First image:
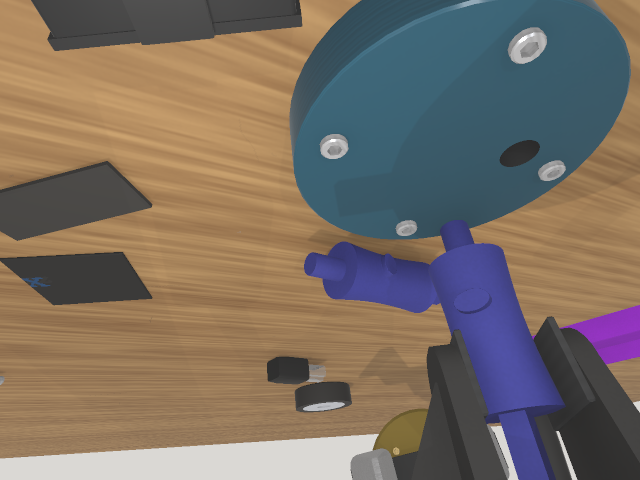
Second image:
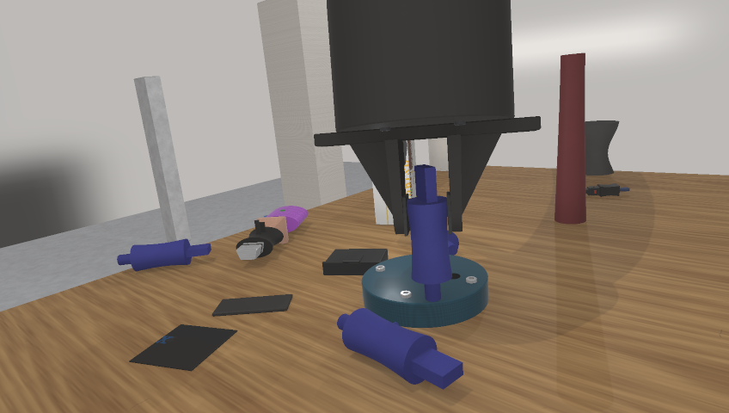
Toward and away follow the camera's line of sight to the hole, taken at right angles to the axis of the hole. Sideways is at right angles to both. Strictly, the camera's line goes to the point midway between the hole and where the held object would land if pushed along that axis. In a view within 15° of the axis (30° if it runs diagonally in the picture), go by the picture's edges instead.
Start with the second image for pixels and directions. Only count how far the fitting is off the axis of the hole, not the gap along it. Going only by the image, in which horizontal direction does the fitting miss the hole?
Leftward
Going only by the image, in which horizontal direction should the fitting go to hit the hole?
Rightward
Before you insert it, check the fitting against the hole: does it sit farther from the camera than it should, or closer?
Closer
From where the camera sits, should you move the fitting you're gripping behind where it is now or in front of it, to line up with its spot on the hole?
Behind
